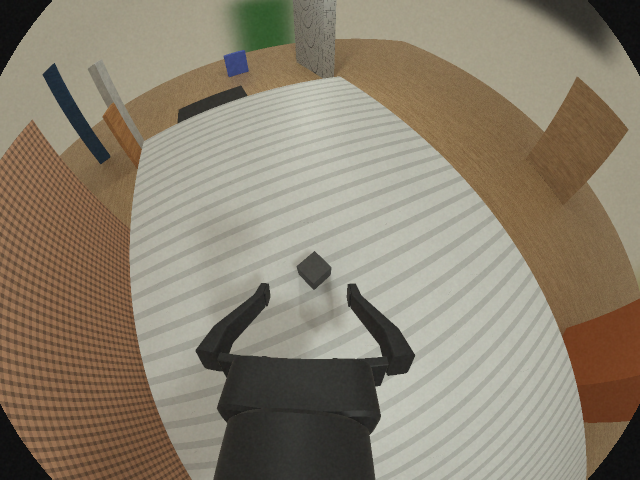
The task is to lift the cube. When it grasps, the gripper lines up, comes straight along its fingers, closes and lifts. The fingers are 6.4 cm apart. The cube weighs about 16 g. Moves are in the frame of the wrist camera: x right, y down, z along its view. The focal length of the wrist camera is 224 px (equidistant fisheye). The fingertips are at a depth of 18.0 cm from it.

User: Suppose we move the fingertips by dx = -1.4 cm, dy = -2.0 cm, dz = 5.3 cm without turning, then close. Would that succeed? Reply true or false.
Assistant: false
